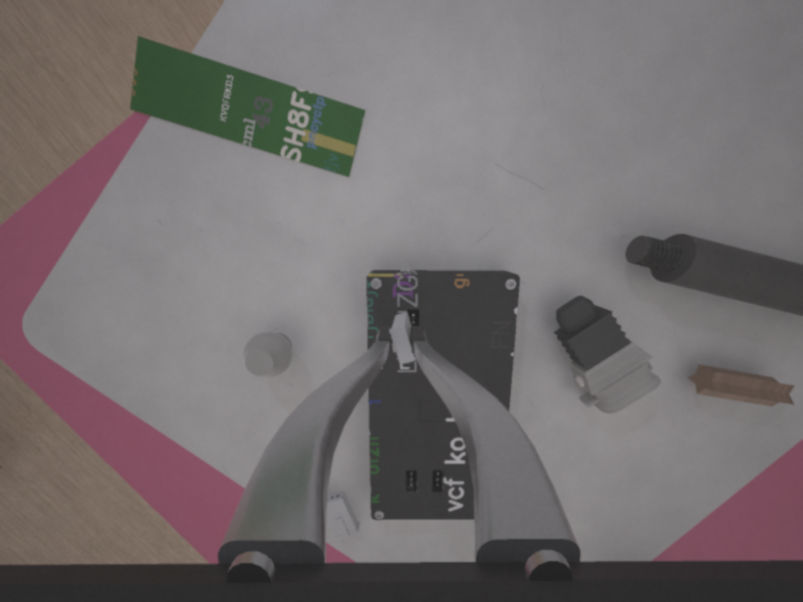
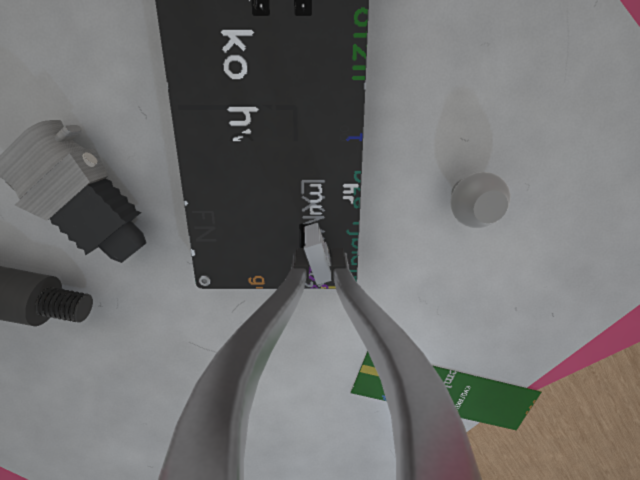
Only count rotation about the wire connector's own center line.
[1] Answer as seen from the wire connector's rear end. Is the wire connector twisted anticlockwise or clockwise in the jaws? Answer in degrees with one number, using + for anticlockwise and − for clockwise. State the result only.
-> 17
